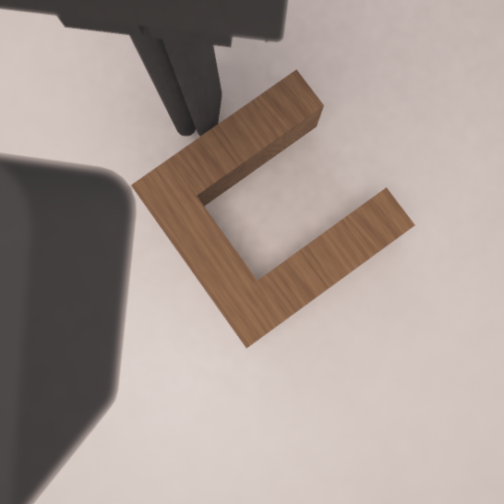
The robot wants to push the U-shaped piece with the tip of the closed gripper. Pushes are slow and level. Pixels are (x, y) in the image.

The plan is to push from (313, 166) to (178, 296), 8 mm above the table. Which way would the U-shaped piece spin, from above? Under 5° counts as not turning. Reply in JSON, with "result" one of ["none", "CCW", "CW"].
{"result": "none"}
